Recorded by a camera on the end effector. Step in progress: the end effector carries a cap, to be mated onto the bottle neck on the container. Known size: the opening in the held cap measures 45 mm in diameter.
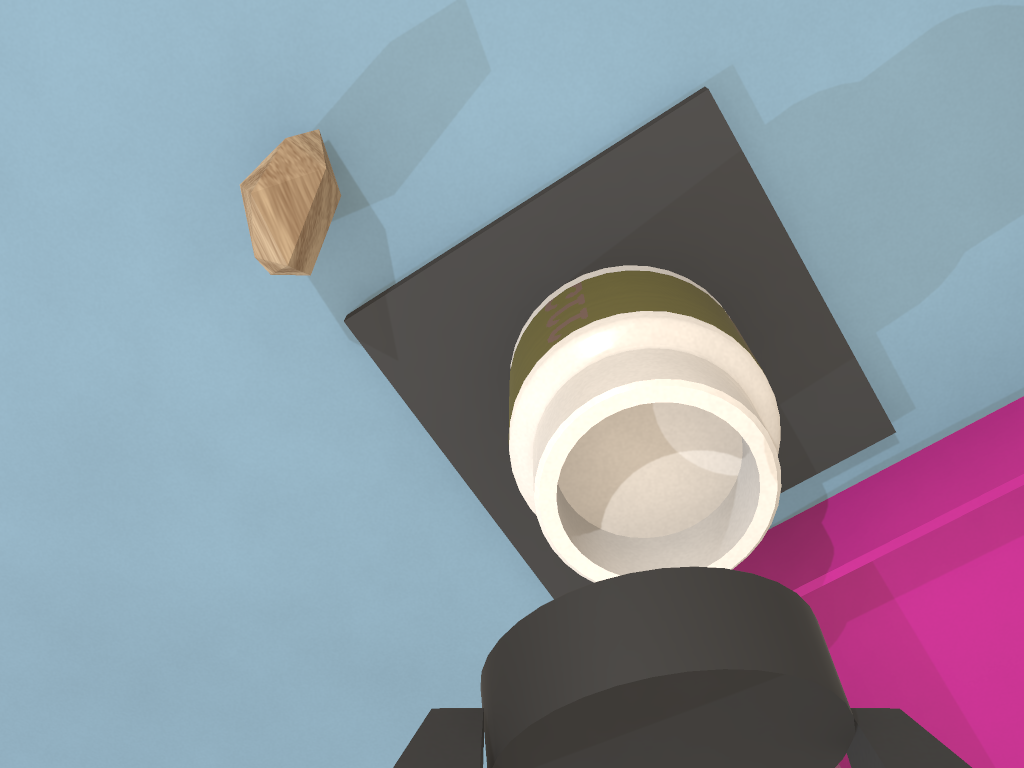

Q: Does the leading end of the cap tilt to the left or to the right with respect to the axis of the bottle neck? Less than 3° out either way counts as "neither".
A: neither
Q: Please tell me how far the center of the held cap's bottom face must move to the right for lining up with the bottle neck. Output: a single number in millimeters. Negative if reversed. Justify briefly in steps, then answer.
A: Leading end at (649, 666), bottle neck at (658, 494)
Gap along the axis ≈ 35.9 mm
Pushed straight on, it lands at (624, 533)
Its miss has a component of 41.6 px to the left
Scale that way ≈ 5.72 px/mm
Offset = 41.6 / 5.72 = 7.3 mm
Answer: 7.3
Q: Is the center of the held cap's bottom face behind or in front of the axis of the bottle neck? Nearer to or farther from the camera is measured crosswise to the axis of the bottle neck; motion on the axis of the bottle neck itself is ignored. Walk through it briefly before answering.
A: Leading end at (649, 666), bottle neck at (658, 494)
Gap along the axis ≈ 35.9 mm
Pushed straight on, it lands at (624, 533)
Its miss has a component of 30.4 px away from the viewer
Scale that way ≈ 4.91 px/mm
Offset = 30.4 / 4.91 = 6.2 mm
Answer: Behind
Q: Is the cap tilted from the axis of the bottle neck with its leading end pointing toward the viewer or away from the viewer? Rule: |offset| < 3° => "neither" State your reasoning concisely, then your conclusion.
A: If it were straight, the cap would be seen about 40° from end-on
It's seen about 61° from end-on
Its tail end leans 61 - 40 = 21° away from the viewer, so its leading end points toward the viewer
Answer: Toward
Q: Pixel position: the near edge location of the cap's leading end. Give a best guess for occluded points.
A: (625, 572)
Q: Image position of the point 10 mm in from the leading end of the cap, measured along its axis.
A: (664, 732)
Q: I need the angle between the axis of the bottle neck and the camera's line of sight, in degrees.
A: 31
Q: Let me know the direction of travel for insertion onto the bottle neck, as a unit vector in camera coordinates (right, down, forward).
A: [0.00, -0.39, 0.92]
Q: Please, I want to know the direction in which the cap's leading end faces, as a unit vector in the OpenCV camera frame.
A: [-0.10, -0.69, 0.72]
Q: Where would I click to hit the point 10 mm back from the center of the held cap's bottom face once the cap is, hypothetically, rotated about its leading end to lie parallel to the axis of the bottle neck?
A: (659, 716)
